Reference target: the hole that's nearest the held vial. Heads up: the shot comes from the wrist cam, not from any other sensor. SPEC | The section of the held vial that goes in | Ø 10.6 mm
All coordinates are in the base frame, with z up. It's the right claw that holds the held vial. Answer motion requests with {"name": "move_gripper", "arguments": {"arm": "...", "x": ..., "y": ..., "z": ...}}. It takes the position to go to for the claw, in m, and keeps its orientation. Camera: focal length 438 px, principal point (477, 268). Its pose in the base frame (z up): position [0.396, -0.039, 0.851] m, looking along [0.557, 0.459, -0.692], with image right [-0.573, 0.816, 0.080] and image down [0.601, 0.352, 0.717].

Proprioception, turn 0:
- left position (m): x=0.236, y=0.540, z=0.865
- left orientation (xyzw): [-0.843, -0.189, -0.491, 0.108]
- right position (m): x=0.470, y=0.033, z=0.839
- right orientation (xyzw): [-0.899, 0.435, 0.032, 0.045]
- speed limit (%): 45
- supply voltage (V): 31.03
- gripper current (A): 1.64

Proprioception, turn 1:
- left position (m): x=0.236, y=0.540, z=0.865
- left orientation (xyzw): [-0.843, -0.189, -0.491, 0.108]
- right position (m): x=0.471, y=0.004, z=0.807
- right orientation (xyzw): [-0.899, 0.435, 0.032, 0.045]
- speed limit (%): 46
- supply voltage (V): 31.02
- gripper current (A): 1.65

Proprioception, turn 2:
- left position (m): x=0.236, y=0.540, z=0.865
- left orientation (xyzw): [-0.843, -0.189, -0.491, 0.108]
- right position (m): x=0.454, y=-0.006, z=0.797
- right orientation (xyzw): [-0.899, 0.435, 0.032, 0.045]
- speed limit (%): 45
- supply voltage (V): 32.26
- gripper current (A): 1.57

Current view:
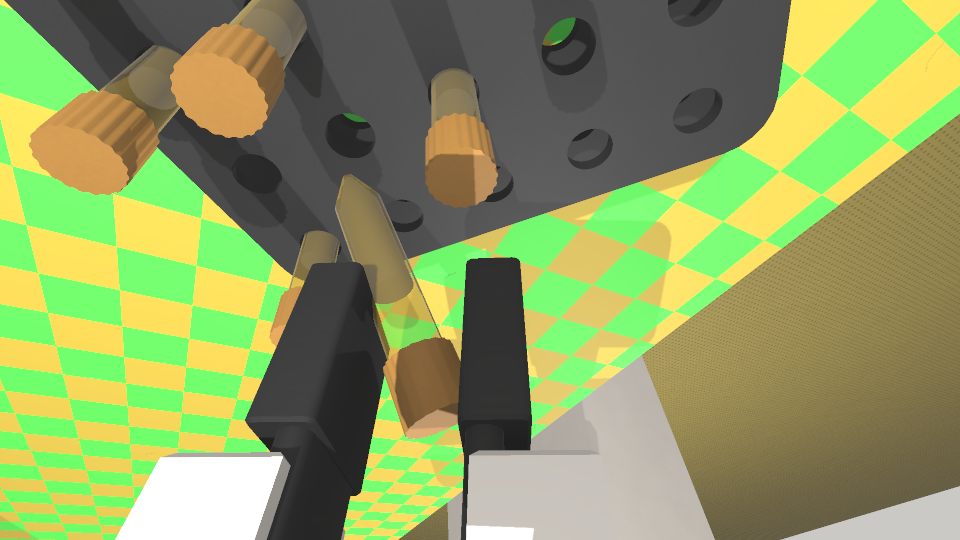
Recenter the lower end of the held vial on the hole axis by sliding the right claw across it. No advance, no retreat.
{"name": "move_gripper", "arguments": {"arm": "right", "x": 0.450, "y": -0.009, "z": 0.797}}
